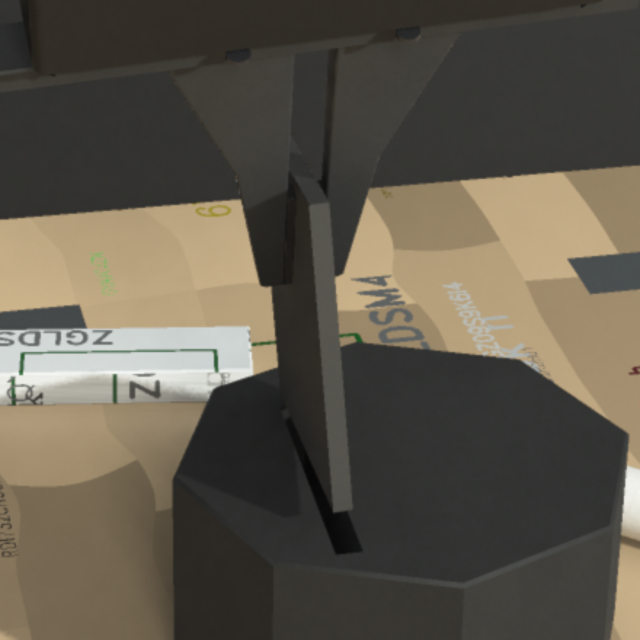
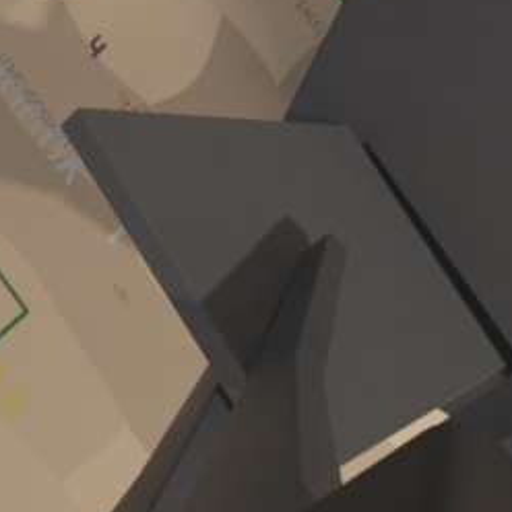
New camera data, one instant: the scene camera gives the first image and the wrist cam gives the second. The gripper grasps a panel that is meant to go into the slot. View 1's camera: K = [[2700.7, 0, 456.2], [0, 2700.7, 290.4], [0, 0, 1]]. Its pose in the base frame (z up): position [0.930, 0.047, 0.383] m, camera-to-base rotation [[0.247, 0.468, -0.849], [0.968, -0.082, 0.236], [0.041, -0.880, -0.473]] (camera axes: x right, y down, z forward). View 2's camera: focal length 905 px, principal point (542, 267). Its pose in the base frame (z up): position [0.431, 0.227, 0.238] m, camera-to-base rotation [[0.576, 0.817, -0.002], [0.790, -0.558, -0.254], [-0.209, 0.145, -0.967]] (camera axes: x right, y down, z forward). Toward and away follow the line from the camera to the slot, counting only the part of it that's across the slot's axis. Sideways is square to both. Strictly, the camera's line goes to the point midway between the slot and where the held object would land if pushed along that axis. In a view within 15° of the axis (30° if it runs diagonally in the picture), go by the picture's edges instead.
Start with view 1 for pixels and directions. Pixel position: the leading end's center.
(314, 449)

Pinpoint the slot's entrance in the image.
(319, 476)

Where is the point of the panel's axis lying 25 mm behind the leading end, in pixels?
(306, 351)

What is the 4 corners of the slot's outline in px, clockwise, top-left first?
(279, 407), (305, 404), (363, 551), (335, 554)

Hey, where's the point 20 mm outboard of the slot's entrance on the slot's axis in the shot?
(321, 401)

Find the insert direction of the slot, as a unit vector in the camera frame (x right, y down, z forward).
[-0.04, 0.88, 0.47]

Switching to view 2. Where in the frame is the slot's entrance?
(439, 268)

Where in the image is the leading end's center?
(418, 249)

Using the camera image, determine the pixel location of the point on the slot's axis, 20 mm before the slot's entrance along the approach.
(407, 283)

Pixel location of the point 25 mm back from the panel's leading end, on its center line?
(359, 262)

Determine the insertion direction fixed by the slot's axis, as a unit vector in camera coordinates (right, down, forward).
[0.21, -0.14, 0.97]

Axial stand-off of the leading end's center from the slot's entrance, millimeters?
3.9 mm

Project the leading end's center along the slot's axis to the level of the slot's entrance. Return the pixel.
(424, 247)

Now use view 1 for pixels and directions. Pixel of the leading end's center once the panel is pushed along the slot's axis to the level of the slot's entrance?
(314, 463)

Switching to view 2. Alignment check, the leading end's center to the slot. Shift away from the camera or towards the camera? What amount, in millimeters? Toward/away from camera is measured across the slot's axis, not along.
1.3 mm towards

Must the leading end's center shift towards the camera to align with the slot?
yes

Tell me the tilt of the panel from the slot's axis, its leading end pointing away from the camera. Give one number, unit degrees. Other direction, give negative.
-5.2

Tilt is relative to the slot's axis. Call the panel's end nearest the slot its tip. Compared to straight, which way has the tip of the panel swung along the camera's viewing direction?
Toward the camera

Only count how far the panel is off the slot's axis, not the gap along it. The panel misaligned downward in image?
No

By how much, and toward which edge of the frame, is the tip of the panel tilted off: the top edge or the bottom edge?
3.9° toward the bottom edge

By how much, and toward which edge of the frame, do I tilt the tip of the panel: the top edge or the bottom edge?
3.9° toward the top edge

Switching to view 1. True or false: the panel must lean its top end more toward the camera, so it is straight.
True

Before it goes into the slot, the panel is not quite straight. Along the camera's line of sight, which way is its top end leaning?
Away from the camera
